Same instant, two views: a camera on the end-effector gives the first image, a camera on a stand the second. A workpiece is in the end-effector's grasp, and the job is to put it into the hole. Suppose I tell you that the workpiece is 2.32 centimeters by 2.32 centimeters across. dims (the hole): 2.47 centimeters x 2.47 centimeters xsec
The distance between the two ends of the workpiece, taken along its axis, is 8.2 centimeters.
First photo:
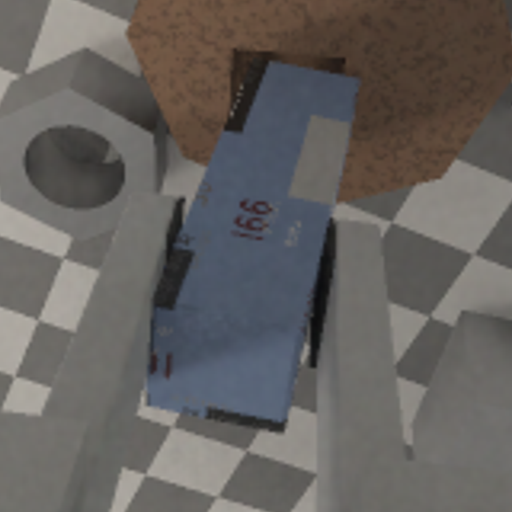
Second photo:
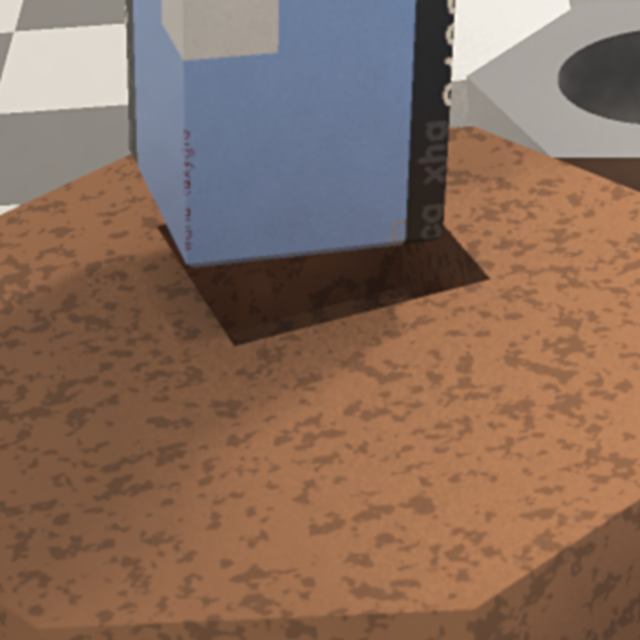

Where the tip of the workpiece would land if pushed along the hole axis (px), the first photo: [301, 96]
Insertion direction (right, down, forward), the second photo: [0.06, 0.81, 0.59]

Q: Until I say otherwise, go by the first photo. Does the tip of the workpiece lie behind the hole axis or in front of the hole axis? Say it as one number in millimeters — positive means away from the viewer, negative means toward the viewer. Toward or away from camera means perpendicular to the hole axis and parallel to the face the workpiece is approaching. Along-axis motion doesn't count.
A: -2

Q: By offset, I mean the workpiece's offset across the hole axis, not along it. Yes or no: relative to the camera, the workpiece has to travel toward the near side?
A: No
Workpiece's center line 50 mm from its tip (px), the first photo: [257, 249]
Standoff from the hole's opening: 7 mm

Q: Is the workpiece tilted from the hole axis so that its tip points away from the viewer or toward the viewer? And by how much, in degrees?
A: Away, 1°

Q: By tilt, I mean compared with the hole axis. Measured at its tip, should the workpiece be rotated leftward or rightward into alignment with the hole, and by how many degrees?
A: Leftward, 7°

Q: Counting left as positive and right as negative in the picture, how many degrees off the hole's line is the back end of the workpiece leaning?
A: 7°
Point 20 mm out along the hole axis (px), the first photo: [280, 150]
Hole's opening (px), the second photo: [319, 252]
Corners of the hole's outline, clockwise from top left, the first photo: [232, 48], [345, 58], [334, 153], [228, 144]
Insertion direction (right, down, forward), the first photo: [0.01, -0.59, 0.80]
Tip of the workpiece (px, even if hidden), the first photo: [300, 113]
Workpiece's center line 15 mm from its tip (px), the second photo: [283, 45]

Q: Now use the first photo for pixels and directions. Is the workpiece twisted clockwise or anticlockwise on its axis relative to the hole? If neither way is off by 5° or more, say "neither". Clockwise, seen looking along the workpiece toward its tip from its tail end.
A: neither

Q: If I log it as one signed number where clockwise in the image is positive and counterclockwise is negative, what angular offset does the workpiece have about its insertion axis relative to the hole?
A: 3°
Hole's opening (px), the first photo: [285, 102]
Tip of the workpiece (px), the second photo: [282, 200]
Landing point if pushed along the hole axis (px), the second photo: [290, 269]
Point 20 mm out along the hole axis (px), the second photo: [297, 55]
